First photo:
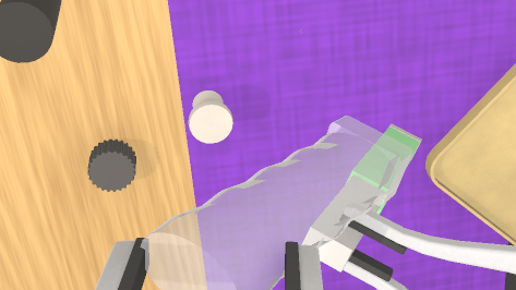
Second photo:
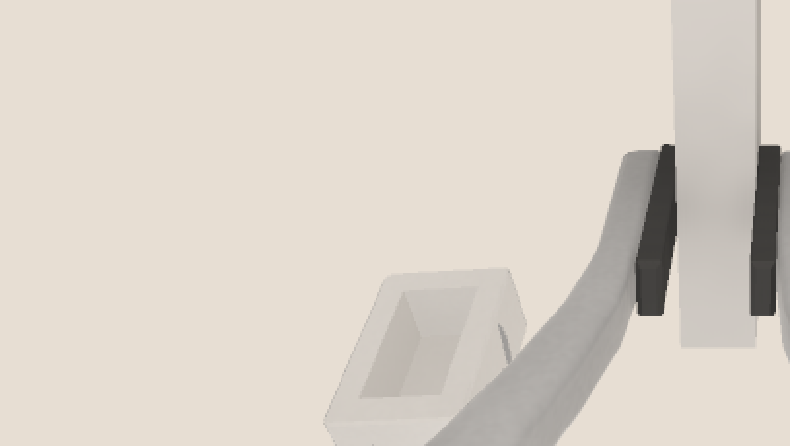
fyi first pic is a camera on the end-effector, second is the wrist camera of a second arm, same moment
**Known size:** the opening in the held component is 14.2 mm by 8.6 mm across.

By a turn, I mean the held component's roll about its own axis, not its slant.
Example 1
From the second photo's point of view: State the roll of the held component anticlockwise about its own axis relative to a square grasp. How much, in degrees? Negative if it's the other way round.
17
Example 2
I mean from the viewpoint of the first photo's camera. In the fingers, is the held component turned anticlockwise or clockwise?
clockwise
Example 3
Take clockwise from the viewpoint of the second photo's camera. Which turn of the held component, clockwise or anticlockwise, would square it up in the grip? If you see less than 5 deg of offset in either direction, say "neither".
clockwise
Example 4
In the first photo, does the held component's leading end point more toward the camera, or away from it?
away
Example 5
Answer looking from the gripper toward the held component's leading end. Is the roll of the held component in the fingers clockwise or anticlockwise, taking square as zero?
clockwise
